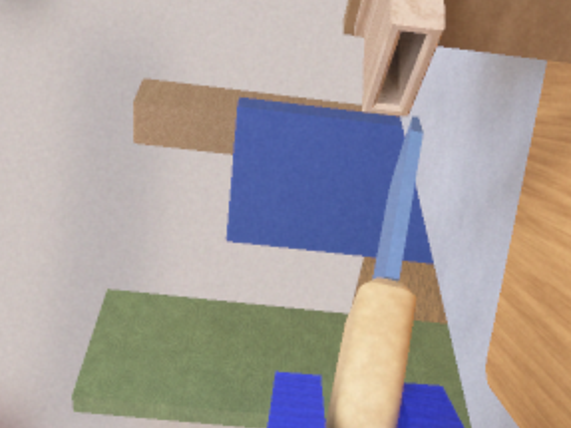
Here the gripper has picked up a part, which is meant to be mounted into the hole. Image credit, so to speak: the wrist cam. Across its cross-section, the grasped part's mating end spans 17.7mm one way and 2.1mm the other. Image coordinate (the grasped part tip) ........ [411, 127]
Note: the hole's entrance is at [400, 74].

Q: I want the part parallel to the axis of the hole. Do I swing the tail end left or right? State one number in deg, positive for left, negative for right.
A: -8.4

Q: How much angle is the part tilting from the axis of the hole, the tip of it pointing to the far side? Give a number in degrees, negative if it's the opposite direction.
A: +2.6

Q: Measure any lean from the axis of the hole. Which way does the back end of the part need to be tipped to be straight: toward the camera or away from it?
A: The back end needs to be tipped away from the camera.

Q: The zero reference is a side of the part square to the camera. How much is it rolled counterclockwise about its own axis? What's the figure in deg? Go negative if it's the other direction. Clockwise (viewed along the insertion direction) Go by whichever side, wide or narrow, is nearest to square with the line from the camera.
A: -6.7

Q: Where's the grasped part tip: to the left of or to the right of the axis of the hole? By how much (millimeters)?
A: Right, 2 mm
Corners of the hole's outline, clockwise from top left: [401, 34], [427, 37], [399, 108], [376, 106]
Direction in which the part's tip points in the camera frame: [0.22, -0.87, 0.45]
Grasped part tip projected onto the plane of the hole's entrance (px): [410, 75]
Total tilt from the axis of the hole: 8.8°
